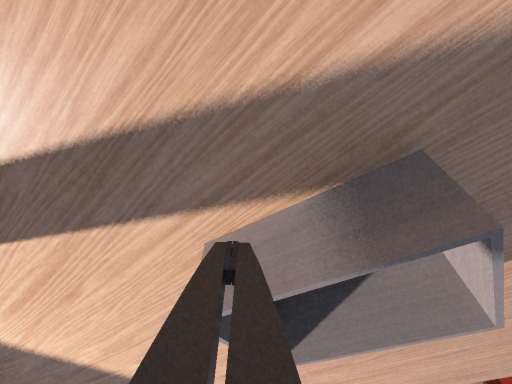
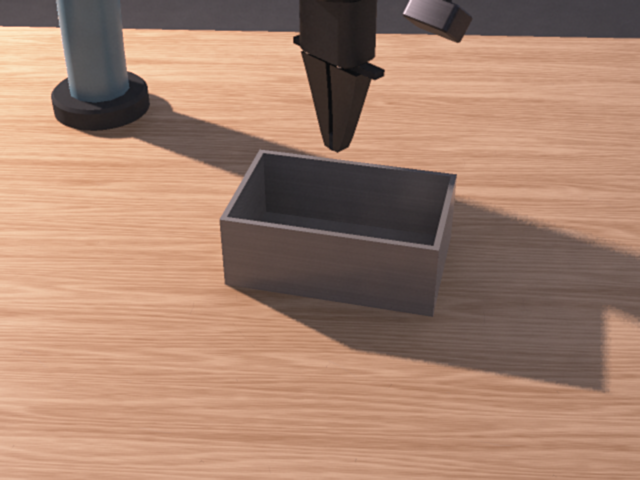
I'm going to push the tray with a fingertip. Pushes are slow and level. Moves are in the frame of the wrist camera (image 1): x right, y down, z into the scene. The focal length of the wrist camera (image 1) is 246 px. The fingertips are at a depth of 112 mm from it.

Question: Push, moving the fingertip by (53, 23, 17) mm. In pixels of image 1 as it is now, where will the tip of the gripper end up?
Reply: (336, 284)

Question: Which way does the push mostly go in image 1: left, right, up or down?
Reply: right

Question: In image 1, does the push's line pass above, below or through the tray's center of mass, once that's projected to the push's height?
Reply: Above it

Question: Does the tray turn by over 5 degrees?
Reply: Yes.
